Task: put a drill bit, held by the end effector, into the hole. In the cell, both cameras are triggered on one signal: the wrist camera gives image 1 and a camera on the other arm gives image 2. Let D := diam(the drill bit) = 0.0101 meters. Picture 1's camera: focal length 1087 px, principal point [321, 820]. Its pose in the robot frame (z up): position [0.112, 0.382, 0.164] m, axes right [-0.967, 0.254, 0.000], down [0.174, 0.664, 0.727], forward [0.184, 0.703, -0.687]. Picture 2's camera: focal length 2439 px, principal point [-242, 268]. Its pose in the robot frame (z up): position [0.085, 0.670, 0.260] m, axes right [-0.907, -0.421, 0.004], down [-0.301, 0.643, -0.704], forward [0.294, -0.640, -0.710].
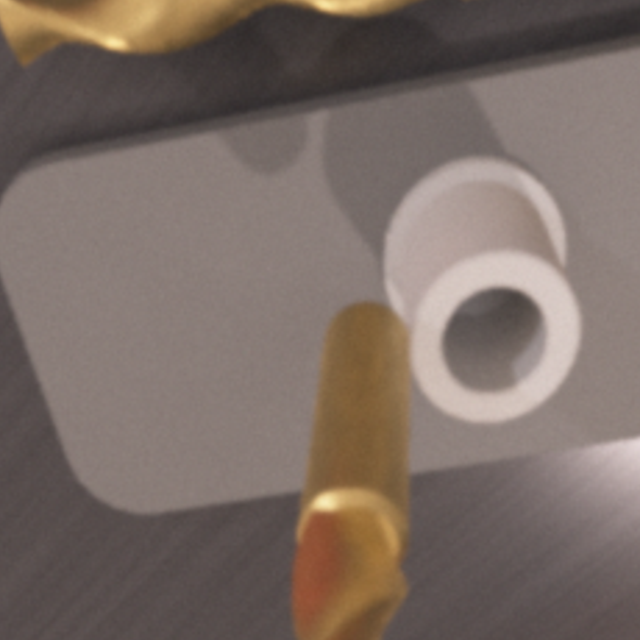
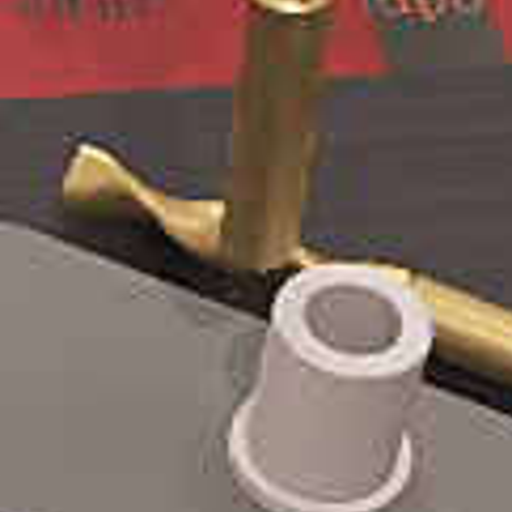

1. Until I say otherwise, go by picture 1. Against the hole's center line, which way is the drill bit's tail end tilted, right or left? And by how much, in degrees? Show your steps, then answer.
Leading end at [367, 342]
50 mm back along its center line: [349, 589]
If it were straight, that would be at [384, 589]
The difference has a component of 33.4 px left
At about 11.64 px/mm, that's 33.4 / 11.64 = 2.9 mm
Its tail end leans asin(2.9 / 50) = 3° that way, so its leading end points right
Answer: left, 3°
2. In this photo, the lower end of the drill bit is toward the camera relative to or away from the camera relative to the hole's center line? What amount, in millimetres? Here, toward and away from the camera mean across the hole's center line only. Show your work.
Picture 1: leading end at [367, 342], hole at [494, 342]
Picture 2: leading end at [257, 249], hole at [353, 317]
Let g be the gap along the axis, d the offset away from picture 1's camera, and s the offset to the right in picture 1
s ≈ -14.7 mm
In picture 1 it looks -4.8 mm out along the axis: 0.41 g + 0.9 d + 0.11 s = -4.8
In picture 2 it looks 5.6 mm out along the axis: 0.71 g - 0.7 d - 0.08 s = 5.6
Solving: g = 1.9 mm, d = -4.4 mm
Answer: toward, 4.4 mm
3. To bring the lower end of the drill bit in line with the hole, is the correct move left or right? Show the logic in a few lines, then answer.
Leading end at [367, 342], hole at [494, 342]
Gap along the axis ≈ 1.9 mm
Pushed straight in, it lands at [366, 335]
Its miss has a component of 125.4 px left
Scale that way ≈ 8.56 px/mm
Offset = 125.4 / 8.56 = 14.6 mm
Answer: right
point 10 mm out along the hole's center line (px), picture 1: [504, 380]
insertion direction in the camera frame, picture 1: [0.00, -0.73, 0.69]
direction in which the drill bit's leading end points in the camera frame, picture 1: [0.06, -0.73, 0.69]
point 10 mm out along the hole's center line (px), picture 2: [367, 262]
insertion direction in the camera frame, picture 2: [0.00, 0.70, 0.71]
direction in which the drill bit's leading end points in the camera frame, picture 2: [0.04, 0.73, 0.68]
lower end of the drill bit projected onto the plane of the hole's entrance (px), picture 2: [254, 259]
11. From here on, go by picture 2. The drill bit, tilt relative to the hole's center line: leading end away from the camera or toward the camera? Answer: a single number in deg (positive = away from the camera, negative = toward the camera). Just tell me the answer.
-1
